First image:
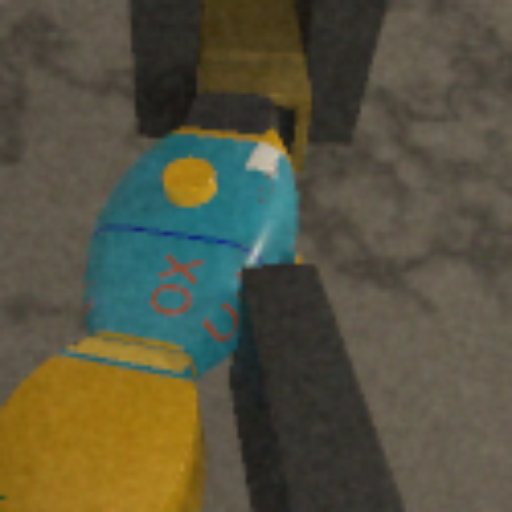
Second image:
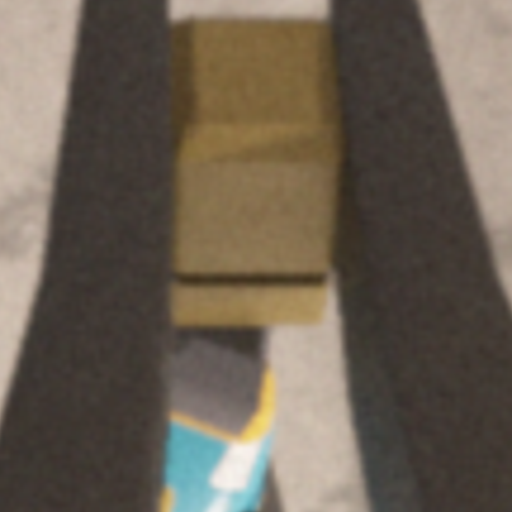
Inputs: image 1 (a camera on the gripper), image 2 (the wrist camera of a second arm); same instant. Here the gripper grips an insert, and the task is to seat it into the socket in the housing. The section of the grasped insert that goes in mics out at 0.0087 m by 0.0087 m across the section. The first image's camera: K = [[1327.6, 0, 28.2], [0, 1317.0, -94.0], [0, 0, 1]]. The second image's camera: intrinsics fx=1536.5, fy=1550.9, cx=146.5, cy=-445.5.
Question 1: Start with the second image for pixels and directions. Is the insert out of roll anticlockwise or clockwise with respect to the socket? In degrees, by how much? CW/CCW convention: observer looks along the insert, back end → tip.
12 degrees anticlockwise
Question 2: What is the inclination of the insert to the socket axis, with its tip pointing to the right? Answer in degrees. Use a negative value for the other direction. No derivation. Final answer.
19
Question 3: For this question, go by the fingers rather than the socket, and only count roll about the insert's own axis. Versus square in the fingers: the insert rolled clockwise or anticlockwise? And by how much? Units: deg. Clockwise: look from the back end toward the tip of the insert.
11 degrees anticlockwise
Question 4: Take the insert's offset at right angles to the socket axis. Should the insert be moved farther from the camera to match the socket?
Yes
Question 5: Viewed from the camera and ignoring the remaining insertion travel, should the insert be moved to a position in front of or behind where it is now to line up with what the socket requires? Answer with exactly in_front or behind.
behind
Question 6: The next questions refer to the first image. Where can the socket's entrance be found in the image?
(252, 136)
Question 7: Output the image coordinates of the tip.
(247, 111)
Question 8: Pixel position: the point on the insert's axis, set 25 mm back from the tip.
(180, 267)
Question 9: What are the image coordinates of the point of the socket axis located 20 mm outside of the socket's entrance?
(266, 268)
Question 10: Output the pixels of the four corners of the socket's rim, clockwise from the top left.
(214, 103), (298, 107), (290, 167), (209, 164)
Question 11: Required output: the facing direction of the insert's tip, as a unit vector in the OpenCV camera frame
[0.39, -0.50, 0.77]
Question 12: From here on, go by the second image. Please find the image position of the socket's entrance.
(243, 254)
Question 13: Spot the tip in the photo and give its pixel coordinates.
(232, 318)
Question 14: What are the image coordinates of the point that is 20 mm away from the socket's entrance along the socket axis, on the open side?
(235, 378)
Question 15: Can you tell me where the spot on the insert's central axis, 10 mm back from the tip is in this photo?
(190, 379)
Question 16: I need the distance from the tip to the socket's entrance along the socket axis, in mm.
1.2
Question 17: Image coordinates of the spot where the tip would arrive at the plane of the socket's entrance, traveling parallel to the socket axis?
(233, 310)
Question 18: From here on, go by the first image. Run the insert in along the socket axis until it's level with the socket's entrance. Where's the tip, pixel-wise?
(246, 104)
